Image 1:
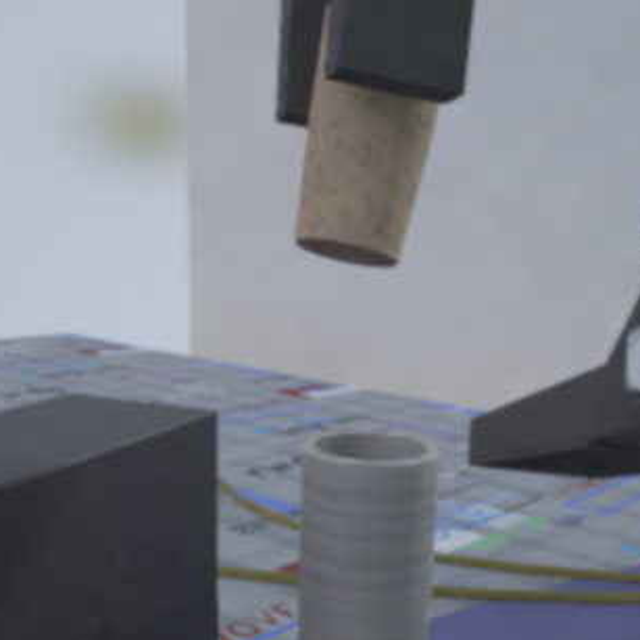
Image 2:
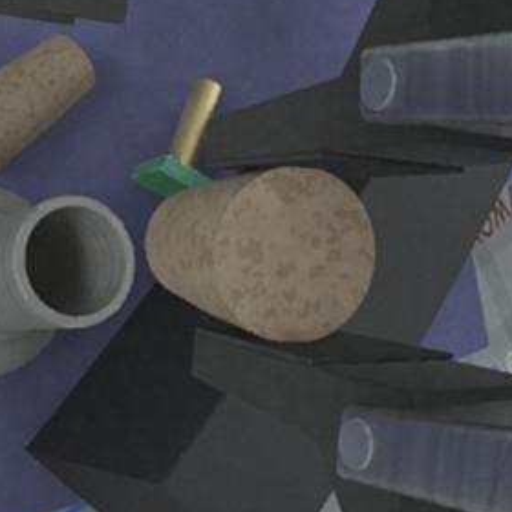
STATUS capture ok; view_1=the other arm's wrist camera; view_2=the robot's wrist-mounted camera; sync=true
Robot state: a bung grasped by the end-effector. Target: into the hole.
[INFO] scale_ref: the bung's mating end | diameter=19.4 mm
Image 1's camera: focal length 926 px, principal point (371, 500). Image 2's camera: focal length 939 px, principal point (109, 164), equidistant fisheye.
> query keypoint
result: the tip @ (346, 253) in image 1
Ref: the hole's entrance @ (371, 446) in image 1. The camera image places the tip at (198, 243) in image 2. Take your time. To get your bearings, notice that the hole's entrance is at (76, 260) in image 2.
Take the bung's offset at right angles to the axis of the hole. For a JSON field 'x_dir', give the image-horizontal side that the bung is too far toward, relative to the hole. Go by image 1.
left
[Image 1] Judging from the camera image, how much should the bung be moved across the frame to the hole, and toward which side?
5 mm toward the right
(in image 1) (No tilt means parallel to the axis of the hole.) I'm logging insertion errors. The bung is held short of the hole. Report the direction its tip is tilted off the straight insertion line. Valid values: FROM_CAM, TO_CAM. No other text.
TO_CAM
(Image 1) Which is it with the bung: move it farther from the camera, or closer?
Move it farther from the camera, 2 mm.
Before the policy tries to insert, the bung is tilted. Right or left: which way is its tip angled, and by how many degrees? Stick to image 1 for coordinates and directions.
Left, 9 degrees
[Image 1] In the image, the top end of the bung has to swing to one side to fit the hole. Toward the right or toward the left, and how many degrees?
Toward the left, 9°
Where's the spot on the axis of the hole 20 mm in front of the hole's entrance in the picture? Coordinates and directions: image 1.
(376, 328)
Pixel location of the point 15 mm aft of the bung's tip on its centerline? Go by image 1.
(364, 159)
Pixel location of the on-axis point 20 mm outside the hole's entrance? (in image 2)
(128, 250)
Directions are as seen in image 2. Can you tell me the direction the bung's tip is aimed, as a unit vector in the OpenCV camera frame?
[-0.23, 0.04, 0.97]
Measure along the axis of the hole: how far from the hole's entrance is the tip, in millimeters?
32 mm
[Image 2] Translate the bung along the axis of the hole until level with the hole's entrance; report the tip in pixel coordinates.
(105, 261)
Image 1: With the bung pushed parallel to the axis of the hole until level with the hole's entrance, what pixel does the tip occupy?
(339, 448)
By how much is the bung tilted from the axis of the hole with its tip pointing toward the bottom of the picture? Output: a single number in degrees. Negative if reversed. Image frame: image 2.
-6
